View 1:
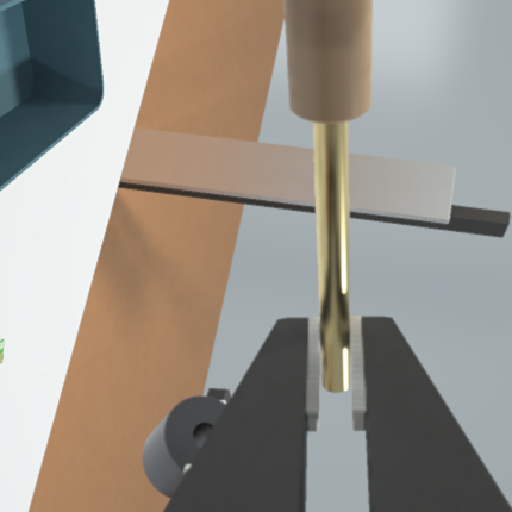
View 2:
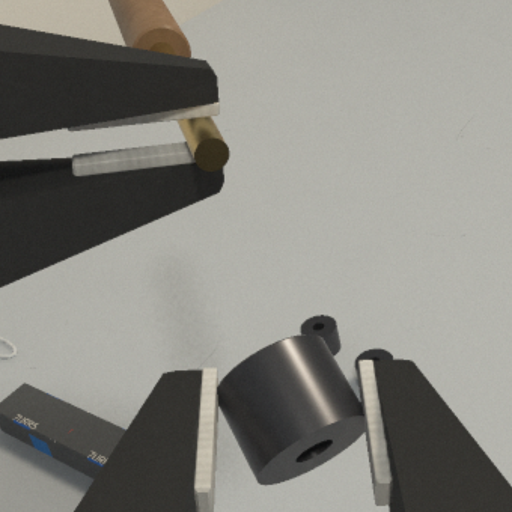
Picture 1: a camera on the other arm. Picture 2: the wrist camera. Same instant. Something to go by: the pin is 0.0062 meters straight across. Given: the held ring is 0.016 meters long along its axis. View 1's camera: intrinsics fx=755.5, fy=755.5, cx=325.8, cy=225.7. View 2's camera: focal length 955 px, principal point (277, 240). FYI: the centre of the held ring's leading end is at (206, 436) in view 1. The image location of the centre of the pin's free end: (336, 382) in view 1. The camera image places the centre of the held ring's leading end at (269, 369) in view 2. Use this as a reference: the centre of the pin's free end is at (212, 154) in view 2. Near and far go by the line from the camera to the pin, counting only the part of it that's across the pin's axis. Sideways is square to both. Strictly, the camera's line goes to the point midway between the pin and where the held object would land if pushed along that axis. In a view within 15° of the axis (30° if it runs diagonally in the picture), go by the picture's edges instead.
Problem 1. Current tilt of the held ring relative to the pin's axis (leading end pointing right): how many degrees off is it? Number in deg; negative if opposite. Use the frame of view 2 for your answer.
-5
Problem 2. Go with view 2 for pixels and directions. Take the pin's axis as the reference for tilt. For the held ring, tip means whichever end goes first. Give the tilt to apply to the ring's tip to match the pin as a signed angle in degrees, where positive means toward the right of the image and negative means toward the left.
+5°
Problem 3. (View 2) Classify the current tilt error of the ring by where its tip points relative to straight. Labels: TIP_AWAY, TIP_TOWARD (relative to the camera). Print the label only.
TIP_TOWARD
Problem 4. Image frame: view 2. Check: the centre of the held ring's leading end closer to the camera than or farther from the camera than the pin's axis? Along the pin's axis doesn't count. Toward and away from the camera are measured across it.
Farther
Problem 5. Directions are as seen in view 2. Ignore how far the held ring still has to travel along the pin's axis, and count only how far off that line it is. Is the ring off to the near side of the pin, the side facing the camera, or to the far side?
far
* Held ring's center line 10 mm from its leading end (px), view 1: (191, 450)
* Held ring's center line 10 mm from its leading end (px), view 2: (297, 419)
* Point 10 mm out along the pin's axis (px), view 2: (222, 176)
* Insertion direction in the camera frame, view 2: [-0.24, -0.43, 0.87]
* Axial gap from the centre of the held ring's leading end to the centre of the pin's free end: 21.2 mm
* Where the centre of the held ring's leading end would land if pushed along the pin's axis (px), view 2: (243, 307)
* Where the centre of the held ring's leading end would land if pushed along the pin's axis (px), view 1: (195, 371)
